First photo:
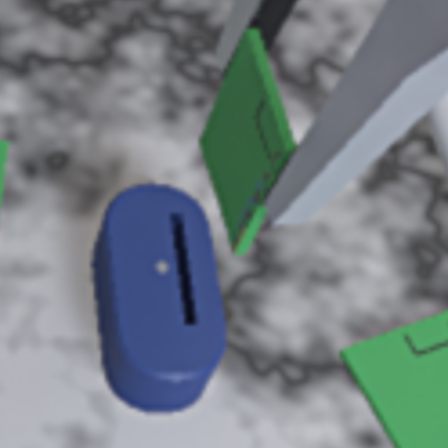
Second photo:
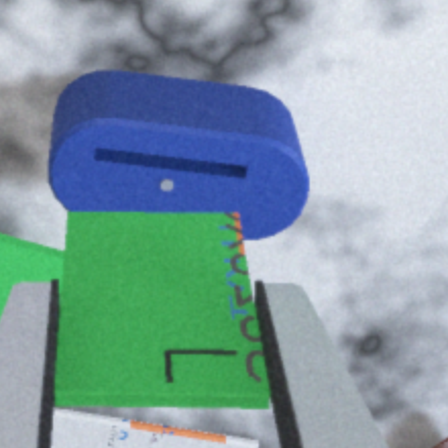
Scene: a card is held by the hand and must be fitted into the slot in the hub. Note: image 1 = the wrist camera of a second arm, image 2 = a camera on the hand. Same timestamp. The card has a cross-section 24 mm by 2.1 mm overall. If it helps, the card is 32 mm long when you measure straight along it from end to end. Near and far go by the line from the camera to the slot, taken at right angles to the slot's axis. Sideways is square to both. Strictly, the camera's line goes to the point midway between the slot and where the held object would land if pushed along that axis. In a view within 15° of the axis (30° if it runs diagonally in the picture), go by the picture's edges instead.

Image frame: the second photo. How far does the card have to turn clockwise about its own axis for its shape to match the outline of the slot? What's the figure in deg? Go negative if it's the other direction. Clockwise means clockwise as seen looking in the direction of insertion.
8
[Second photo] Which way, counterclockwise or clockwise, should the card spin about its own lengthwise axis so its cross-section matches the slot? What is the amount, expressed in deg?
clockwise, 8°
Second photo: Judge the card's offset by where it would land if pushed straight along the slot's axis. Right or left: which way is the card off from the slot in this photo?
It's off to the left.
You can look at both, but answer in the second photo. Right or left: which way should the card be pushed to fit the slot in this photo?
It should be pushed to the right.
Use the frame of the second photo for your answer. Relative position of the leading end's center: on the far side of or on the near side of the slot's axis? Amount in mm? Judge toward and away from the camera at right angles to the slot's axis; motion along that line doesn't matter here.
near side, 4.0 mm
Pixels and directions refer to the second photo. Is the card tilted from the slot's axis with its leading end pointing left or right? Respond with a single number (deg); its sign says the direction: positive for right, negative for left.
0
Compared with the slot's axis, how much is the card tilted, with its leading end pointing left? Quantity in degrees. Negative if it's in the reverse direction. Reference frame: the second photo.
0
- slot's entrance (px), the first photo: (183, 268)
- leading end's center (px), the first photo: (220, 197)
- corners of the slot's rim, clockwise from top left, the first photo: (169, 212), (181, 212), (197, 325), (184, 325)
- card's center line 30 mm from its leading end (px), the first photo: (268, 96)
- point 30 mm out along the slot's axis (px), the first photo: (220, 178)
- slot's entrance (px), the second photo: (170, 163)
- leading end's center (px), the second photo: (152, 217)
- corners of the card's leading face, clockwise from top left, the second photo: (67, 210), (238, 212), (237, 224), (67, 223)
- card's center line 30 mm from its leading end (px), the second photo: (160, 387)
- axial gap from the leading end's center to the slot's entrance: 18.0 mm
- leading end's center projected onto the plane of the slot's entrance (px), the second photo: (149, 142)
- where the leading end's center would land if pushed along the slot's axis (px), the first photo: (198, 249)
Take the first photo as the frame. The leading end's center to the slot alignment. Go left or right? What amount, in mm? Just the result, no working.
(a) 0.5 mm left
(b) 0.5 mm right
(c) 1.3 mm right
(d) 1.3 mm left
d
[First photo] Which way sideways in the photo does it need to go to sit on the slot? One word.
left
